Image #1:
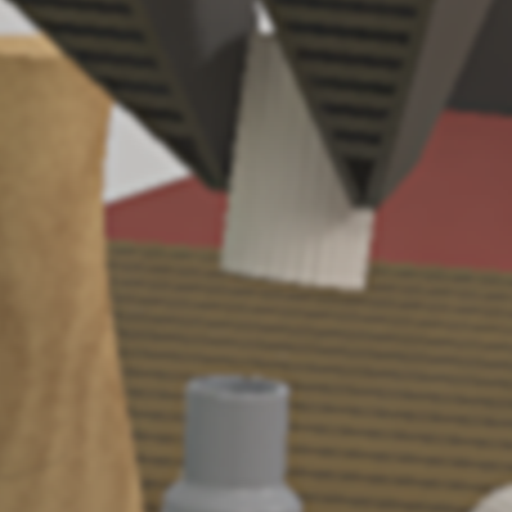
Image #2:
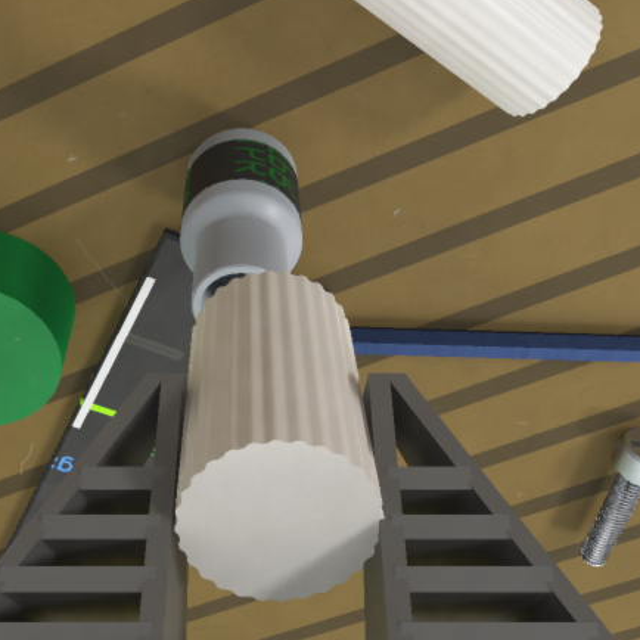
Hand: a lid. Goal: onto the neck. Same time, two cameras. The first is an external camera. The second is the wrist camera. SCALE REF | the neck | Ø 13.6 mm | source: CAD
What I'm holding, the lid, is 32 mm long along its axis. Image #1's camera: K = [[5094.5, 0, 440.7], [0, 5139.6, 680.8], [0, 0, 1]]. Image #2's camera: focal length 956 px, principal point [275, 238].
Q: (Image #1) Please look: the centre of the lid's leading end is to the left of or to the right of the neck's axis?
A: Right
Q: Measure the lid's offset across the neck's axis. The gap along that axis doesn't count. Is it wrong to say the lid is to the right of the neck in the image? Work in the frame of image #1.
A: No
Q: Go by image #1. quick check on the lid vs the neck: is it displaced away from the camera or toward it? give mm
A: away from the camera, 3 mm
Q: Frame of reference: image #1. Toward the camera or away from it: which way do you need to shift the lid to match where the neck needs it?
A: Toward
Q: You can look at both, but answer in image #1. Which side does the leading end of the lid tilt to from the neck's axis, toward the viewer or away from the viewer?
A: Toward
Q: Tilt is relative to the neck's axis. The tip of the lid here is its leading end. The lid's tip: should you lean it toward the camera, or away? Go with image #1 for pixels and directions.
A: away
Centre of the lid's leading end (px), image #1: [292, 277]
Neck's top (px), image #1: [238, 385]
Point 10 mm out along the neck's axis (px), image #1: [242, 311]
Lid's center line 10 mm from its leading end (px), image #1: [301, 202]
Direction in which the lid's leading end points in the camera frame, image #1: [-0.13, 0.98, 0.13]
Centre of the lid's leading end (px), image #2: [271, 340]
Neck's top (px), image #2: [240, 306]
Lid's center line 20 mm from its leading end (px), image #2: [275, 444]
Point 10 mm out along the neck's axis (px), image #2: [240, 353]
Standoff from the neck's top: 14 mm
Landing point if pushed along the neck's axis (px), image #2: [268, 271]
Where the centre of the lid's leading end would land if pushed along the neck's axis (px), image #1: [286, 384]
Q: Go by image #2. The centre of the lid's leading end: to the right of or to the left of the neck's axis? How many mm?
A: Right, 4 mm
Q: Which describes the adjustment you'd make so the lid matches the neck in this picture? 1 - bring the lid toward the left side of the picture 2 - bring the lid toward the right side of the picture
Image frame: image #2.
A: 1
